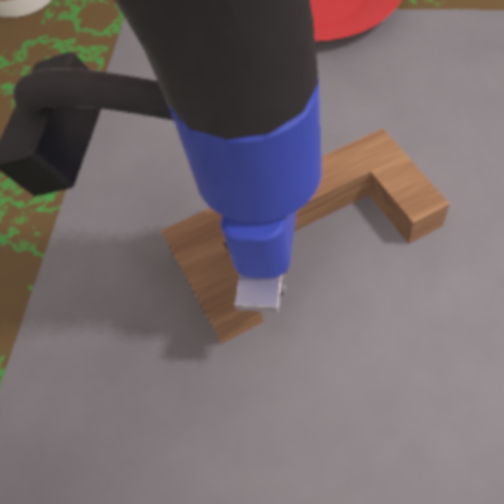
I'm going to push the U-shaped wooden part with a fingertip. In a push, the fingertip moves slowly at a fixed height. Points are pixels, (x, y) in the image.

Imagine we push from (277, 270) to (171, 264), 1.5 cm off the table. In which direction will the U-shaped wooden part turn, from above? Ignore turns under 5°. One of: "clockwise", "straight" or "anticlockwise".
clockwise
